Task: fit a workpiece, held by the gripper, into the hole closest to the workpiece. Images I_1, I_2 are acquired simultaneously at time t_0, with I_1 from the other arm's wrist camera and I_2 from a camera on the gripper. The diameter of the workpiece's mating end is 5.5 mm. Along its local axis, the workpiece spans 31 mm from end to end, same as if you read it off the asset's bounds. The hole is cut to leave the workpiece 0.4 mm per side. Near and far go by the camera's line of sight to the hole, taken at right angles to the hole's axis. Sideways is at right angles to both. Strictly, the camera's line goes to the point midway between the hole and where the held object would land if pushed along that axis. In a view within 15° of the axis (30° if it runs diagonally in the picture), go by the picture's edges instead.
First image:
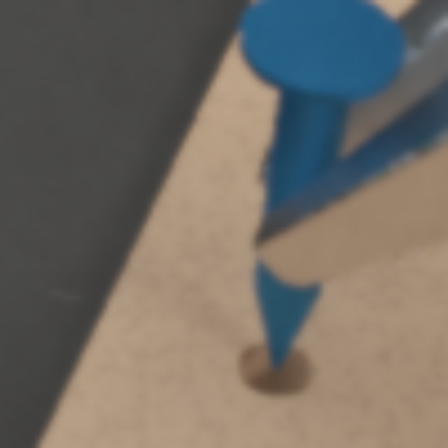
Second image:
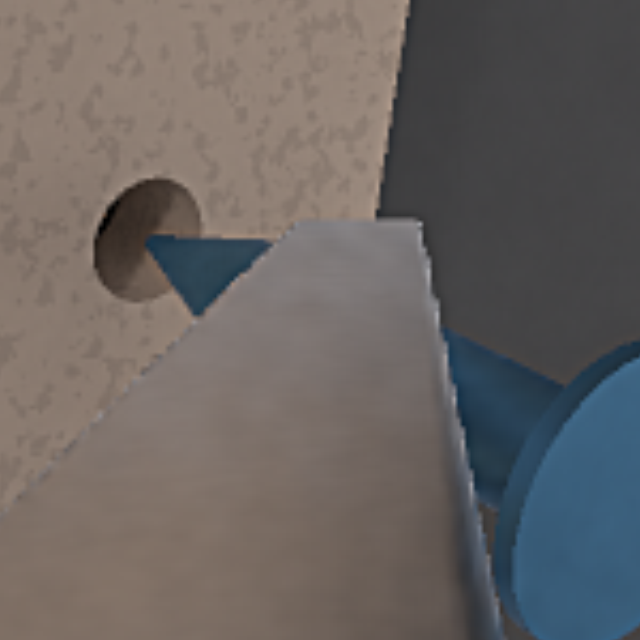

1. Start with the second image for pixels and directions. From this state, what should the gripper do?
It's lined up and straight, so slide it straight in.
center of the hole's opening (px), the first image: (275,369)
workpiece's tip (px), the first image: (276,365)
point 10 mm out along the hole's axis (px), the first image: (289,271)
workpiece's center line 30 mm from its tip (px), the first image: (320,52)
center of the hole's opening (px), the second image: (148,240)
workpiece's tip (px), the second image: (152,242)
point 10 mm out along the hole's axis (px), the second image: (270,308)
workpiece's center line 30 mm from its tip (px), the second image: (606,489)
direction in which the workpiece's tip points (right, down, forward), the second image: [-0.71, -0.31, 0.63]
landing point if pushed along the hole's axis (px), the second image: (148,240)
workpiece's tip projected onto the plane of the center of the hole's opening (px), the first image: (275,369)

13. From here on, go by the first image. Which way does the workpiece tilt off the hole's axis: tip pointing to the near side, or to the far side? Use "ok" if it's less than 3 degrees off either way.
ok
